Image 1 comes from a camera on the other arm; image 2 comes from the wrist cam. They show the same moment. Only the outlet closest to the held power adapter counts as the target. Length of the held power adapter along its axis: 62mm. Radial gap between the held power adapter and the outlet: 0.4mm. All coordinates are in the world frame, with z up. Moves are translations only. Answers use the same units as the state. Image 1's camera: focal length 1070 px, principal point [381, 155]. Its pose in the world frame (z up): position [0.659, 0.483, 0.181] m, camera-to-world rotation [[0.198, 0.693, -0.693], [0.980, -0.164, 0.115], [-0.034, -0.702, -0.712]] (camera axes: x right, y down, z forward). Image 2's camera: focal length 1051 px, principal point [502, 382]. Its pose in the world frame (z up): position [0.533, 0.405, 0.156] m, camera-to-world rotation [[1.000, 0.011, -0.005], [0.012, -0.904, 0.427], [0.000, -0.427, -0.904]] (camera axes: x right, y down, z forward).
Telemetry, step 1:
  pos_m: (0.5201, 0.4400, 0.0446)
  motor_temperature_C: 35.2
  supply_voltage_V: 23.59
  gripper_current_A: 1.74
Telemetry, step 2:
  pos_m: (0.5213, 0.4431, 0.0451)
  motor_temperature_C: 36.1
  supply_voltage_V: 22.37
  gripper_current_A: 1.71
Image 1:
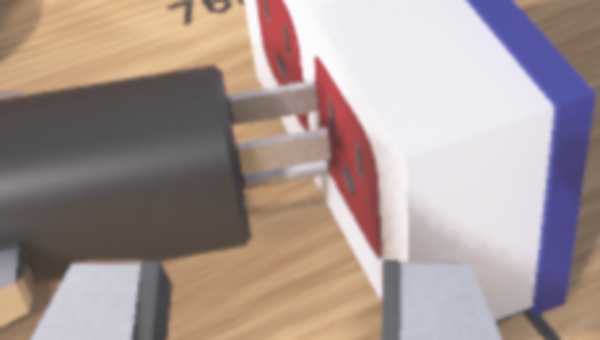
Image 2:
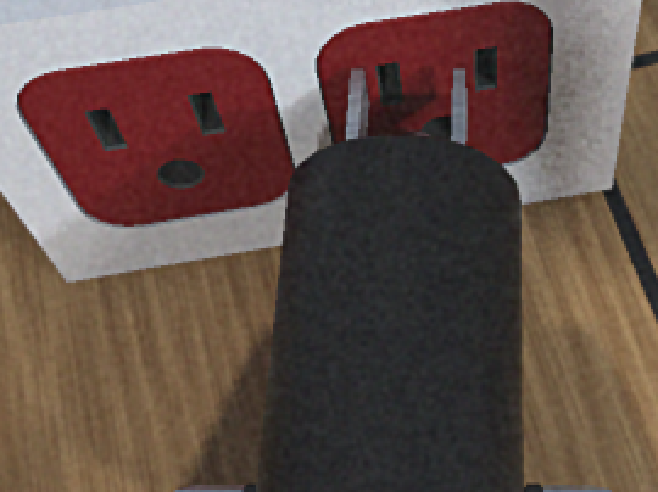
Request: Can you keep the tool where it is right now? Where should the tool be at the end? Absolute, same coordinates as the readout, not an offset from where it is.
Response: (0.5213, 0.4431, 0.0451)

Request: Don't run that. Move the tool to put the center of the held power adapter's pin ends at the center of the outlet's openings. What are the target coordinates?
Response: (0.5246, 0.4463, 0.0428)

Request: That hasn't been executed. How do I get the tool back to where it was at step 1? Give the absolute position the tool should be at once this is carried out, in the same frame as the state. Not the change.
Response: (0.5201, 0.4400, 0.0446)
